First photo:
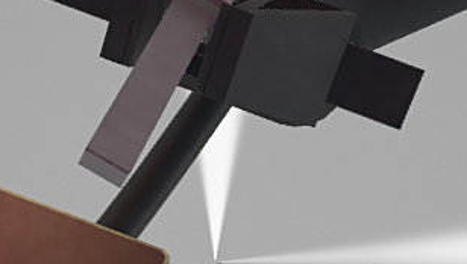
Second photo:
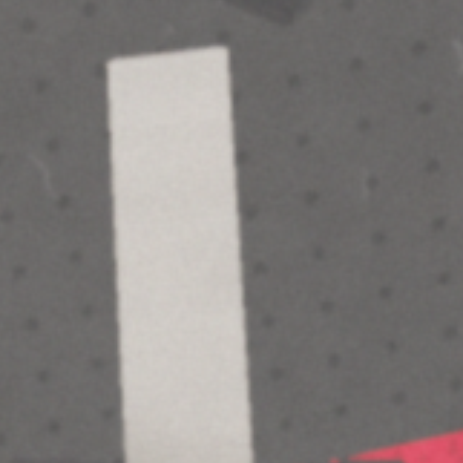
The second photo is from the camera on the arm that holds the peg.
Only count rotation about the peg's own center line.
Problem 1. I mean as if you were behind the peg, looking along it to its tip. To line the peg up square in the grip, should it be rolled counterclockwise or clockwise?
Clockwise
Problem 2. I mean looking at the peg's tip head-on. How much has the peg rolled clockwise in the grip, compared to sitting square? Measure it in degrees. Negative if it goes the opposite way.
15.1
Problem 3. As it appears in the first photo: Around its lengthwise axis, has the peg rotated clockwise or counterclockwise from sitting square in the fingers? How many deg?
15.1 degrees clockwise
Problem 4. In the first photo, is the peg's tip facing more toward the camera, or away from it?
Toward
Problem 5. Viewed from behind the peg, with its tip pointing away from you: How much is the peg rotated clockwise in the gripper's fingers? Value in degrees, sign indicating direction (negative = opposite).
-15.1
